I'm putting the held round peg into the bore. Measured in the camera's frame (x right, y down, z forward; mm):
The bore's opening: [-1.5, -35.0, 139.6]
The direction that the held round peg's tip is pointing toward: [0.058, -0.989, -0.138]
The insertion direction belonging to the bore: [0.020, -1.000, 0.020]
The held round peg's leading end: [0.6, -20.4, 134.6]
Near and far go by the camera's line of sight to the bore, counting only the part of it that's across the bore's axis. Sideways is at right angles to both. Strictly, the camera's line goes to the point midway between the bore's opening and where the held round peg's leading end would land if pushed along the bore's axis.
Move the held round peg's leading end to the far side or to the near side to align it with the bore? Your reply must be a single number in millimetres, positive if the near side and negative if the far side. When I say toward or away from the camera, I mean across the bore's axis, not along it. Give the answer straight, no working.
-4.8
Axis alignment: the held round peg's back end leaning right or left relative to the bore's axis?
Left
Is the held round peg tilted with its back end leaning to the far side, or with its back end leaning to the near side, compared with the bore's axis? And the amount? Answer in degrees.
9 deg to the far side
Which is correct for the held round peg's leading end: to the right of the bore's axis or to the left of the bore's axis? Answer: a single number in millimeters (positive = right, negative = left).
2.3
